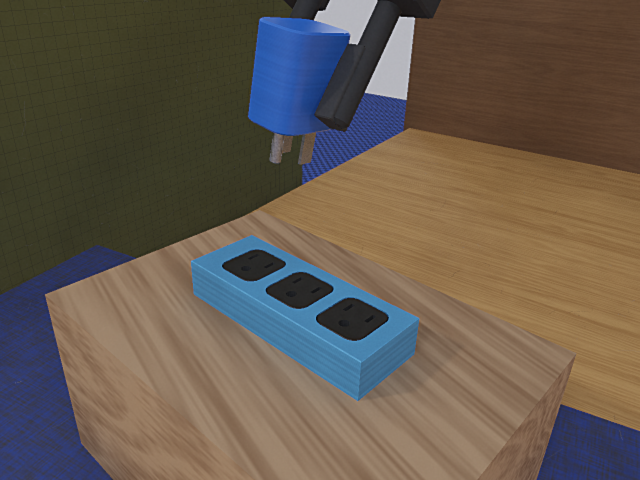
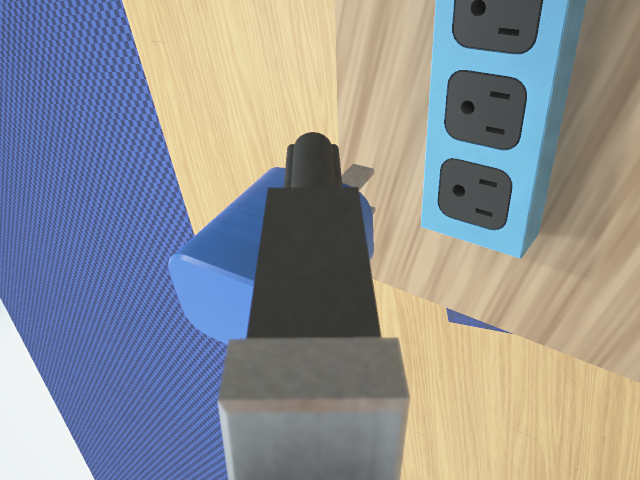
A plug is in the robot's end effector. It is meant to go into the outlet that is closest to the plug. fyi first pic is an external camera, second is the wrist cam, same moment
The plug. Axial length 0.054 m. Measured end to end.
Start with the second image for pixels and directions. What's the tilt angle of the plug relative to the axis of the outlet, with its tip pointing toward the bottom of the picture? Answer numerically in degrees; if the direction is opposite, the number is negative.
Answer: -7

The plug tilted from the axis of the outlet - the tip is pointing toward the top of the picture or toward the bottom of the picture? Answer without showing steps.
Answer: Up
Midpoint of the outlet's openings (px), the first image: [299, 289]
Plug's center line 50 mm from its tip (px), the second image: [240, 301]
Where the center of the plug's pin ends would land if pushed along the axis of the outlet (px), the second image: [456, 106]

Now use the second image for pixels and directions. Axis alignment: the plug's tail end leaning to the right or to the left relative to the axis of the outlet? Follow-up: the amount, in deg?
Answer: Right, 5°

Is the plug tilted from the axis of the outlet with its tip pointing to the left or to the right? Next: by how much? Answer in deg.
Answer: Left, 5°
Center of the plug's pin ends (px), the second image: [348, 183]
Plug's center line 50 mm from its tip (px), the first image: [304, 36]
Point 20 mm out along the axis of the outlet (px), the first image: [300, 253]
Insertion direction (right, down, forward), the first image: [-0.03, 0.88, 0.47]

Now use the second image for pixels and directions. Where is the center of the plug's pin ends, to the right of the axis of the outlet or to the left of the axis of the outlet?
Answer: Left

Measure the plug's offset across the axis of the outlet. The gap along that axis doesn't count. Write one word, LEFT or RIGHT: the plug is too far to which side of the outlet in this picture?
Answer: LEFT
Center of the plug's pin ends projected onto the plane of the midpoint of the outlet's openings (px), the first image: [285, 297]
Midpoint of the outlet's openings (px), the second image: [483, 110]
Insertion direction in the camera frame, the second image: [0.58, -0.46, 0.67]
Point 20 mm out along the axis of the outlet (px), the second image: [459, 129]
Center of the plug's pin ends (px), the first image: [285, 159]
